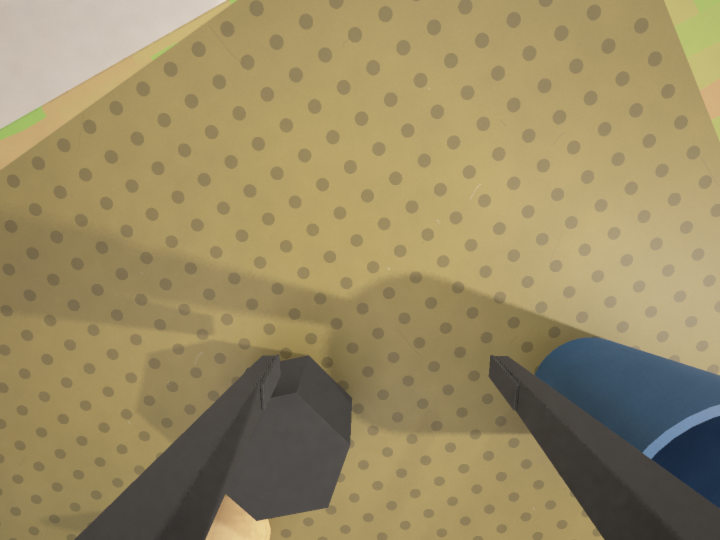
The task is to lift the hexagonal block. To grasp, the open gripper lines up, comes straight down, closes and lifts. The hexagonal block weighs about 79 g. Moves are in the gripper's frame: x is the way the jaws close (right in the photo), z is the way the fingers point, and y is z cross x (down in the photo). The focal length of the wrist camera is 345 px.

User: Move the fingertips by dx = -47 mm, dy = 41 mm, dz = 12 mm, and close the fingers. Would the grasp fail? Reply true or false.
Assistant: false
